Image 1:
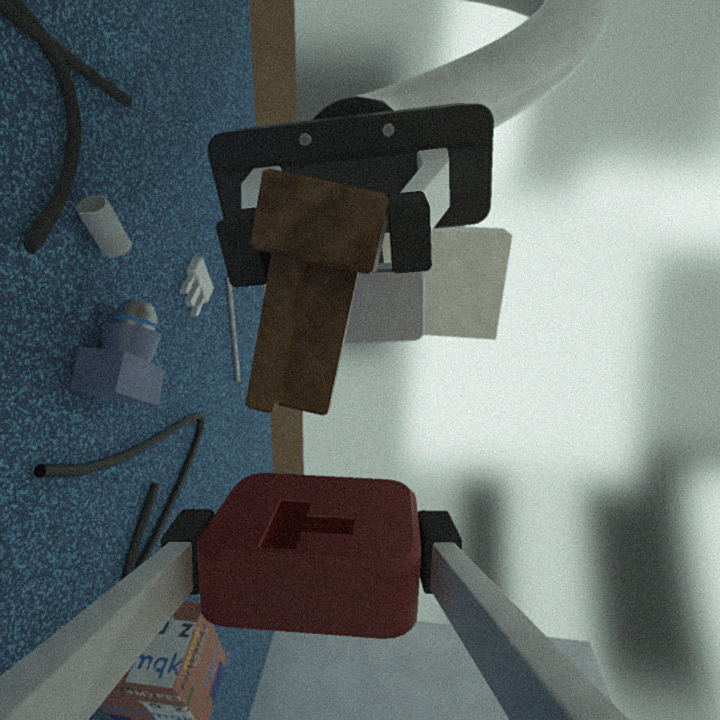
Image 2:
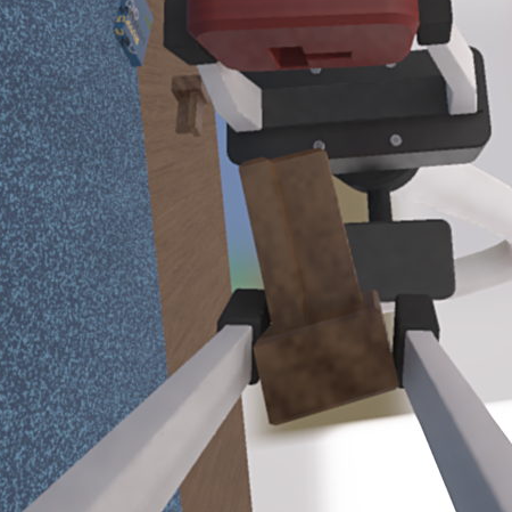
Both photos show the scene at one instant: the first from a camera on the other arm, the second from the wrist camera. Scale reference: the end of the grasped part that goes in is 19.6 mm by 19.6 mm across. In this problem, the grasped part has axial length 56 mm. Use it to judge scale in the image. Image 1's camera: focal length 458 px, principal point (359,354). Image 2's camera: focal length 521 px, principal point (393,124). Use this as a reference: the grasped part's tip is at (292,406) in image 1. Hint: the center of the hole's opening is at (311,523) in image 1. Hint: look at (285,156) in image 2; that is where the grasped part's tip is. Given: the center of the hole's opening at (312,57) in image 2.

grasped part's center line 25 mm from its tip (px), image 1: (310,314)
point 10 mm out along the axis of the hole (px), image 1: (311,487)
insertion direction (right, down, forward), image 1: [-0.02, 0.98, 0.22]
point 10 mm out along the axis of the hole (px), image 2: (314,93)
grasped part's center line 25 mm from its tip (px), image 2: (309,256)
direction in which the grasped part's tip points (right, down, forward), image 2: [-0.25, -0.96, 0.15]
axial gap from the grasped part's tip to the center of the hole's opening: 28 mm
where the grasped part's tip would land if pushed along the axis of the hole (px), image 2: (281,48)
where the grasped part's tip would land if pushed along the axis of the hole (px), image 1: (293,501)
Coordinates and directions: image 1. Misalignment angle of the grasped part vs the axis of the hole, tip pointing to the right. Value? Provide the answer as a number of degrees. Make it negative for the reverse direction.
-11
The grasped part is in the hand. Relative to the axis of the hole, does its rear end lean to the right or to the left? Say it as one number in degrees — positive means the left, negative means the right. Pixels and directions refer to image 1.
-11
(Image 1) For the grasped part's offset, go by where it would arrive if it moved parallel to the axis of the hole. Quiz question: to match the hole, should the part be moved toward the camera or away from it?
Toward it
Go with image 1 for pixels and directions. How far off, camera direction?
11 mm too far from the camera.
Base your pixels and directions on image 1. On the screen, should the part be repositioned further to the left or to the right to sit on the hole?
It should be repositioned further to the right.
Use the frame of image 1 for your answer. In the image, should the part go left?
No
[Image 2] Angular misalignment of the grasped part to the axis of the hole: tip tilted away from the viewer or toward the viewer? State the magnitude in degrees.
away, 3°
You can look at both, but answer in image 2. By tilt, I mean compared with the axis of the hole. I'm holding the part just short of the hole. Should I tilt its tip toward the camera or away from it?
Toward the camera.
